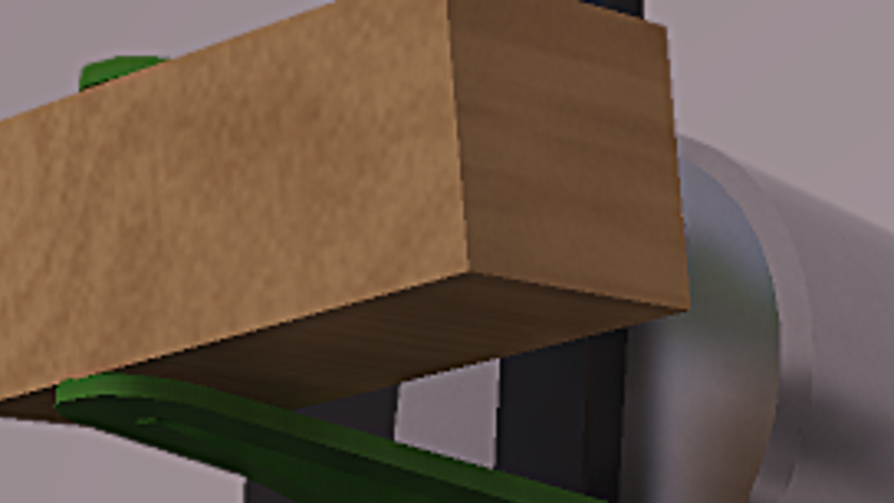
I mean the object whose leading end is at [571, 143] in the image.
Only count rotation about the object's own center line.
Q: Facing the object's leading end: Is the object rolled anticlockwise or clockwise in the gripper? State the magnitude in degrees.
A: anticlockwise, 8 degrees
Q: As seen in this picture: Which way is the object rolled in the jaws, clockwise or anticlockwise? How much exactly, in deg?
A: anticlockwise, 8 degrees
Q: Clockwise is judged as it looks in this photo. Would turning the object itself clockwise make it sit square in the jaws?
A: yes
